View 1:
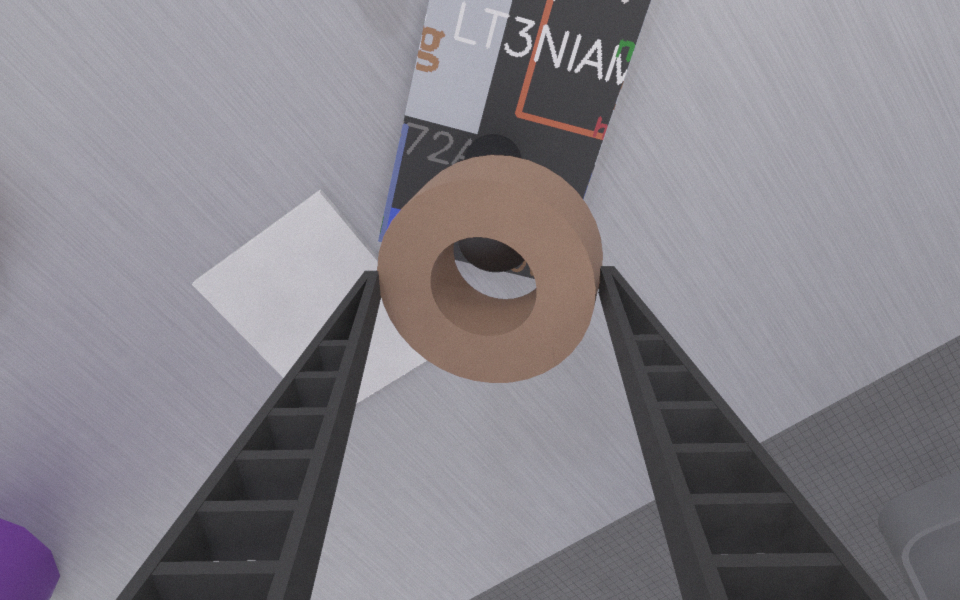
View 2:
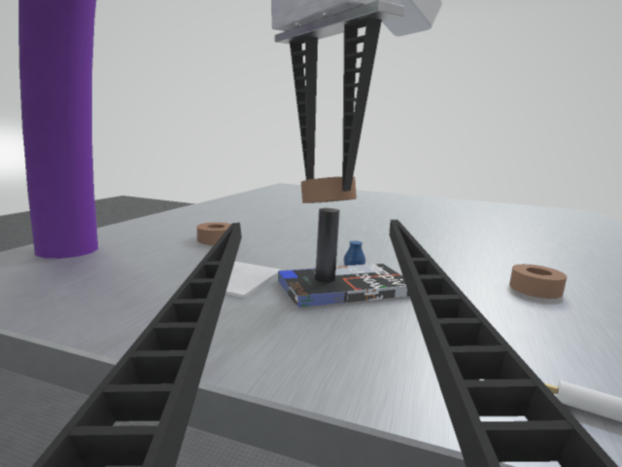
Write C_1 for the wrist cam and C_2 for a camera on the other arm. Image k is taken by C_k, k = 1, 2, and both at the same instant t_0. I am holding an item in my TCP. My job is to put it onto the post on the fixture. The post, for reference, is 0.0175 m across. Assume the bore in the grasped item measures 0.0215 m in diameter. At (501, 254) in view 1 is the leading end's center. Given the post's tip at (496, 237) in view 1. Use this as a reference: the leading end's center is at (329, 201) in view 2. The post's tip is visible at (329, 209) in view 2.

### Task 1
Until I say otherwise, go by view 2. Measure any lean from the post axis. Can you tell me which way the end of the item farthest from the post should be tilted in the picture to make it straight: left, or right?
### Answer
Right
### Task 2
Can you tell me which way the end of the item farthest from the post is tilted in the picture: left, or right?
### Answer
Left
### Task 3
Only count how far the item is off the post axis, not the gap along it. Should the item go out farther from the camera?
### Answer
Yes
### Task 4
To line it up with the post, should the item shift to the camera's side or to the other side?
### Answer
the other side
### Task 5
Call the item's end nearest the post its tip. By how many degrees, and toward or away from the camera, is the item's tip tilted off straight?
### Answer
11 degrees, toward the camera.
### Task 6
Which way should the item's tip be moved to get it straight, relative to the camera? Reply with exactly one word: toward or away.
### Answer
away
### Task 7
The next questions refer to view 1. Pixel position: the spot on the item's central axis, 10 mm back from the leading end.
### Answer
(490, 273)
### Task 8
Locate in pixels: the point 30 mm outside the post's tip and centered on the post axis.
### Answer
(499, 296)
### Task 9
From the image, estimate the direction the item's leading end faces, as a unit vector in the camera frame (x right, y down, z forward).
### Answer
[0.23, -0.44, 0.87]
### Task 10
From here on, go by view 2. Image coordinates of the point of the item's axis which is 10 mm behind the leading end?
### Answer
(328, 188)
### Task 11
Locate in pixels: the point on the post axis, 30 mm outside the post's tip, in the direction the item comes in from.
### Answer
(331, 172)
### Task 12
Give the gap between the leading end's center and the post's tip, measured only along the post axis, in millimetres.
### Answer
7.3 mm
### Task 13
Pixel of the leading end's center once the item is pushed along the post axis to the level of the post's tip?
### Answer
(328, 210)
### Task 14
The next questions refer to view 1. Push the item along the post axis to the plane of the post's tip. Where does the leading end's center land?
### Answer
(500, 241)
